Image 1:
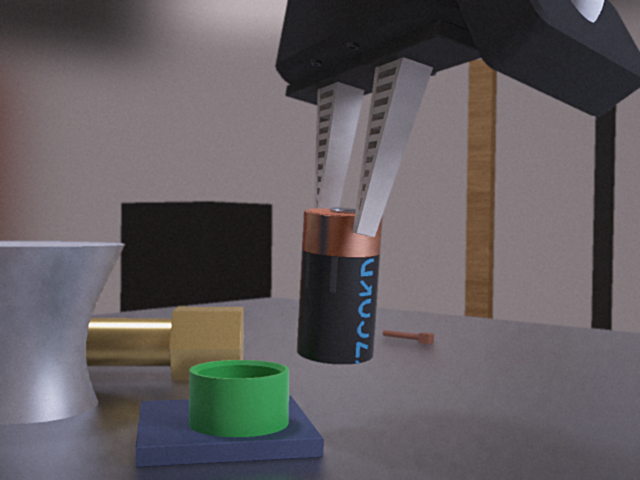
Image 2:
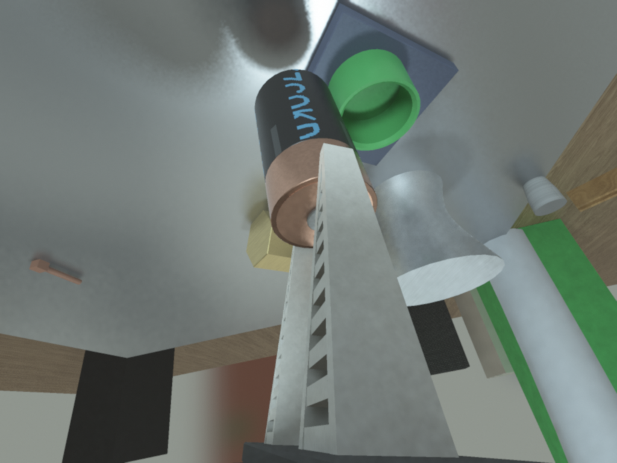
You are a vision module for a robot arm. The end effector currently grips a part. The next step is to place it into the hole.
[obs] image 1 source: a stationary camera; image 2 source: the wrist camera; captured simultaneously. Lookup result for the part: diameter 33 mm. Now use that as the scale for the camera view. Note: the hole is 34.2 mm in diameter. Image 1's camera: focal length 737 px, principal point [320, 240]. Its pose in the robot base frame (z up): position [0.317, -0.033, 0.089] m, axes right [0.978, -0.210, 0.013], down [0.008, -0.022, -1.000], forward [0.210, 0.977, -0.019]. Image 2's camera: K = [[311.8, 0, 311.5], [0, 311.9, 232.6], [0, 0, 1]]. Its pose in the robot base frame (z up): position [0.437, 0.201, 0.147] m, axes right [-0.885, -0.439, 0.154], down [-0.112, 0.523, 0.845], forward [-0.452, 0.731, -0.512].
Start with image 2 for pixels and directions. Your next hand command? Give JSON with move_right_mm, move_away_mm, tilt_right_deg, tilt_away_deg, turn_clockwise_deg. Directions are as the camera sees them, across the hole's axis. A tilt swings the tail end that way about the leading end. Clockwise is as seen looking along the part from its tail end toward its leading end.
{"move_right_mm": 33.8, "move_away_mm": 24.6, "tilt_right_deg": -4, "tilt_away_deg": 6, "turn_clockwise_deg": 0}
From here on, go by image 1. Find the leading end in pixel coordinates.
[334, 353]
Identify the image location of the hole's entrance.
[239, 368]
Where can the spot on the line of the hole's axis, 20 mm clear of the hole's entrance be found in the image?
[240, 320]
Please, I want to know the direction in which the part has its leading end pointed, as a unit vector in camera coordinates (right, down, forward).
[-0.05, 0.99, 0.13]
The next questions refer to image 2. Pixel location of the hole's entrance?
[377, 118]
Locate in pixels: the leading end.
[294, 109]
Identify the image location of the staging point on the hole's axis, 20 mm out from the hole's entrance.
[389, 148]
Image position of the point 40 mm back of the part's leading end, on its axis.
[312, 171]
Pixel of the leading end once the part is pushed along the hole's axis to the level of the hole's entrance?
[292, 102]
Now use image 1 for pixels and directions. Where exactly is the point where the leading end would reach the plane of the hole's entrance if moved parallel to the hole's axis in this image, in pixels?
[334, 363]
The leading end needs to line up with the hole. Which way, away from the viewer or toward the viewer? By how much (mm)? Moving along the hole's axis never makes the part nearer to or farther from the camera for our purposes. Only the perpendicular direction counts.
Toward, 13.0 mm
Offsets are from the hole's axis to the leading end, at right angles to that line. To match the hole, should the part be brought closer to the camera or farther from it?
Closer
